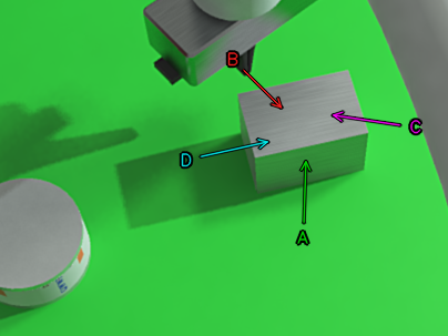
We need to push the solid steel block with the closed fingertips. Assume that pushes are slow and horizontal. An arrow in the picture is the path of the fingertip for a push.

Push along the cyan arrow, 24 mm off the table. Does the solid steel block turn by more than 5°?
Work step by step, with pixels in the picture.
The push goes from (200, 156) to (267, 141).
In the picture, it goes mostly right.
The center of mass is at (302, 132).
The push's line passes through the center of mass.
Pushing right, through the center of mass, slides it with almost no turn.
Answer: No
